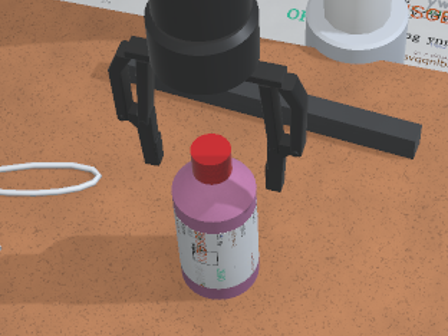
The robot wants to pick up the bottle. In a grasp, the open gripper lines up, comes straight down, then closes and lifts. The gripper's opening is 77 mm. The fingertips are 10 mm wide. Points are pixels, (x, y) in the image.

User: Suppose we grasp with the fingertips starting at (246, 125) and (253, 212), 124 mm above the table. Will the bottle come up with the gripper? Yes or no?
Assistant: No
